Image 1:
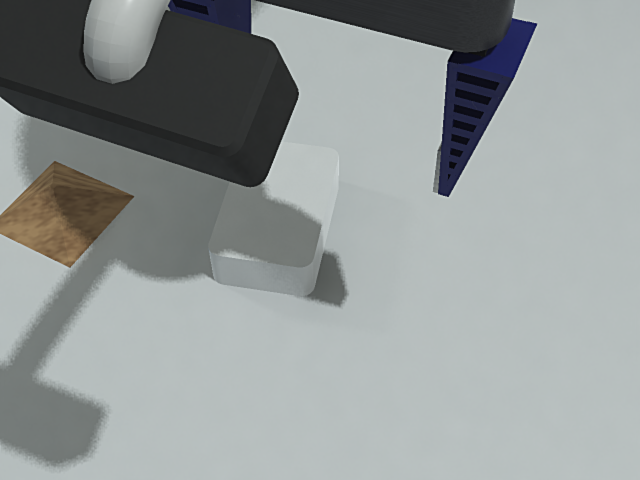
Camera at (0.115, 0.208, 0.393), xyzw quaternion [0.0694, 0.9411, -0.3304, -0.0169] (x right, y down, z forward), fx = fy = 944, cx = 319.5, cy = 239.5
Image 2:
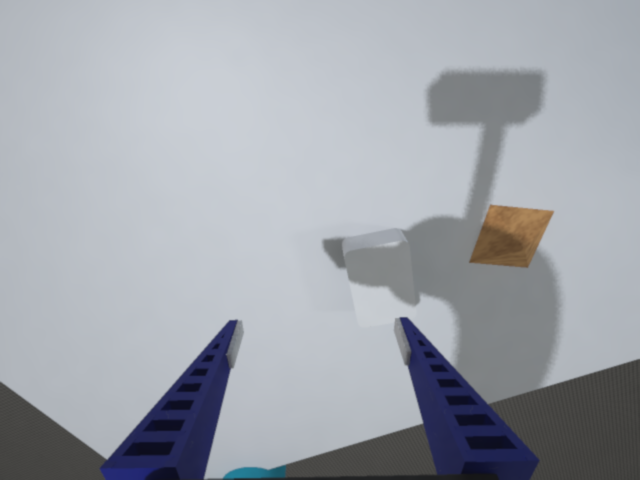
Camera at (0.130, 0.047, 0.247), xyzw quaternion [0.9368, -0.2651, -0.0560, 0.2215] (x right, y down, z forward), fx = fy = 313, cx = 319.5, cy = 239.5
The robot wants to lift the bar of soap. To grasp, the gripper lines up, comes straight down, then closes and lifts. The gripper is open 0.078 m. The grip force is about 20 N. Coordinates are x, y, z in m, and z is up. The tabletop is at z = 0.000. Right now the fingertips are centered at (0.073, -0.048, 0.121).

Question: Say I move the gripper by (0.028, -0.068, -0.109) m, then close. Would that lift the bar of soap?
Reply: Yes

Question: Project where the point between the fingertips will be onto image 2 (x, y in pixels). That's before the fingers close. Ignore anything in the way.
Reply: (384, 278)

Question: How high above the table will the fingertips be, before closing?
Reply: 0.012 m
